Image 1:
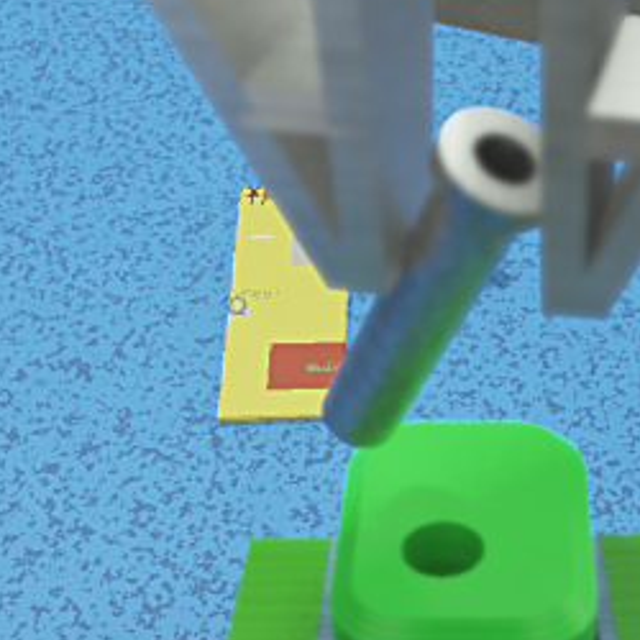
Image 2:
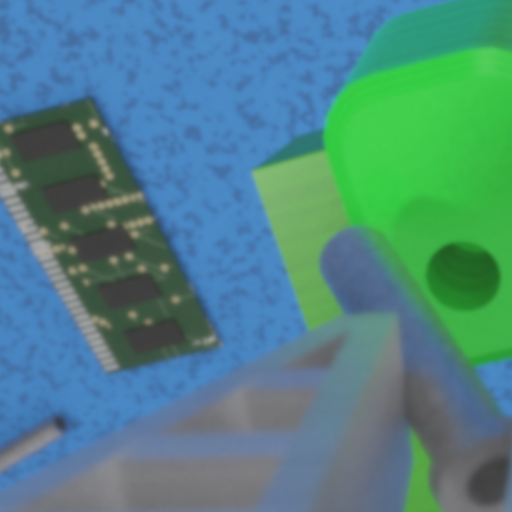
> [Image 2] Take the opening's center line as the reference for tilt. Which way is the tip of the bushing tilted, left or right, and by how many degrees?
Left, 29 degrees
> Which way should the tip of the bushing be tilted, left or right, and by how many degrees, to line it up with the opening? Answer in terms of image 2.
Right, 29 degrees
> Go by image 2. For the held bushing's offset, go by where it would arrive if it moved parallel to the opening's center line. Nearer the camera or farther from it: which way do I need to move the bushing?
Farther from it.
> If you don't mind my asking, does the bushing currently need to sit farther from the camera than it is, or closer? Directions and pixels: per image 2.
farther
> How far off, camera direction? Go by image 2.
1.8 mm too close to the camera.
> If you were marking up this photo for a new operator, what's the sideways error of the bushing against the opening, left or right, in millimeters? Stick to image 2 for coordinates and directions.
Left, 8.8 mm
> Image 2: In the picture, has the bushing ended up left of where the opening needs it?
Yes
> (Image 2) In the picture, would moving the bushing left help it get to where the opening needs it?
No
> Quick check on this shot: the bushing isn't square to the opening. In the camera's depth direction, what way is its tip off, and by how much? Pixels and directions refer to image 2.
Toward the camera, 3°
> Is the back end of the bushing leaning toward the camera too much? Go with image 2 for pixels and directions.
No
